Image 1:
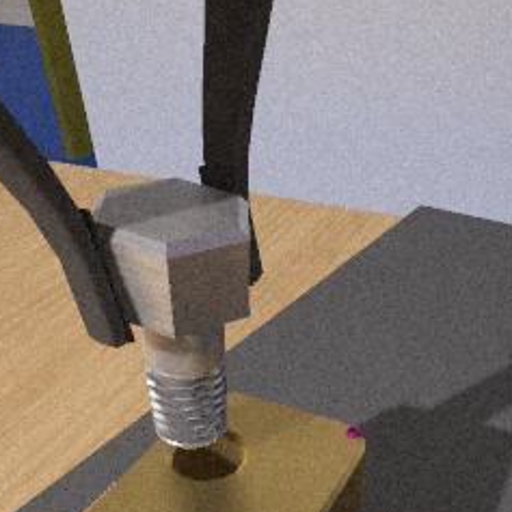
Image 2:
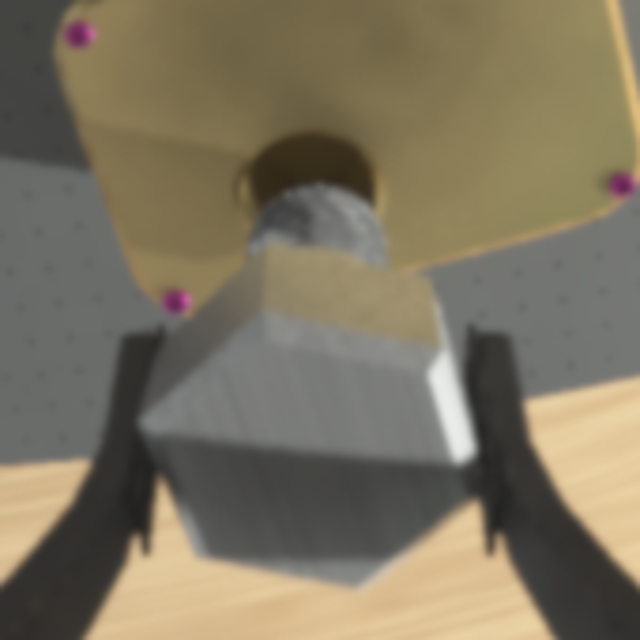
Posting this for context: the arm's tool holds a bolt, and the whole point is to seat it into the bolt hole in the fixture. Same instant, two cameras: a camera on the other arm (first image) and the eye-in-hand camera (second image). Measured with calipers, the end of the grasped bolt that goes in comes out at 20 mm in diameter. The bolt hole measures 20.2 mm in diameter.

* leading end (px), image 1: (191, 425)
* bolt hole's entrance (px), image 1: (208, 453)
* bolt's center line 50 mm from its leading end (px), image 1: (175, 251)
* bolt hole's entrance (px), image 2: (309, 197)
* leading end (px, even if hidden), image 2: (316, 247)
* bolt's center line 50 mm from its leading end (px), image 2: (315, 424)
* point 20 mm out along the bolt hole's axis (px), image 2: (308, 261)
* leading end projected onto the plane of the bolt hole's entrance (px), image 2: (316, 221)
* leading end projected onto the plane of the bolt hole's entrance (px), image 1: (195, 449)
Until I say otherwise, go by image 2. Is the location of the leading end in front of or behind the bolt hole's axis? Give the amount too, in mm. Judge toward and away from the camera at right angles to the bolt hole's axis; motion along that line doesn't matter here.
behind, 4.0 mm
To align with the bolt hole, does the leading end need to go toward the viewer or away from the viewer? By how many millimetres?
toward, 4.0 mm
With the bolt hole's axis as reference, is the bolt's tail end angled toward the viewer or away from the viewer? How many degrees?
toward, 5 degrees
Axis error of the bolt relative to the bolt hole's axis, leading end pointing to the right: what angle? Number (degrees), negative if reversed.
0
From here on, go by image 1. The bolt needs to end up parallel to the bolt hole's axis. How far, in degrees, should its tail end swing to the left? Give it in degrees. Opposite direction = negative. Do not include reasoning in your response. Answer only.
3
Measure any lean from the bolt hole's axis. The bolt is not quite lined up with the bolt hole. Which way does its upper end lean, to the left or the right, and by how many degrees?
To the right, 3°
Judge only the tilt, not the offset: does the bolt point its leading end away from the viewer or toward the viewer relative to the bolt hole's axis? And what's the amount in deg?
away, 4 degrees
